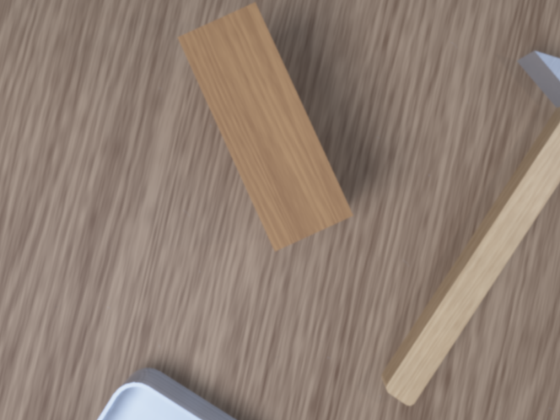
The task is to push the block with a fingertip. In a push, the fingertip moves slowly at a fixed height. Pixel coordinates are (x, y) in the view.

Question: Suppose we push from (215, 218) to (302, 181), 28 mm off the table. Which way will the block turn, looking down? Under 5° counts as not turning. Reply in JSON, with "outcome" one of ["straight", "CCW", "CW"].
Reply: {"outcome": "CCW"}
